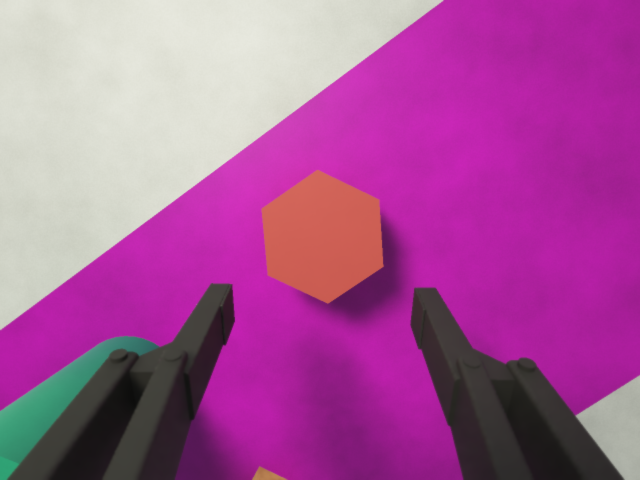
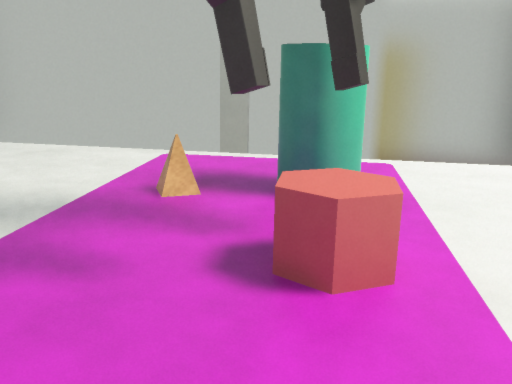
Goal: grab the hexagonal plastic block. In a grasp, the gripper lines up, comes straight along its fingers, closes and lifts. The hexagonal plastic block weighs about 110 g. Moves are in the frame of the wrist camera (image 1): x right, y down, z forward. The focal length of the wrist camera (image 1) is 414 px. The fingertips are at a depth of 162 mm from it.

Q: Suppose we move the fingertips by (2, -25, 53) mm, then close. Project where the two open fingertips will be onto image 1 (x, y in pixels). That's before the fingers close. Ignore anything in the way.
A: (258, 238) and (392, 241)

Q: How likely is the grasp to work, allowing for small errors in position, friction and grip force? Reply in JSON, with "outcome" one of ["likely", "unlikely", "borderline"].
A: {"outcome": "likely"}
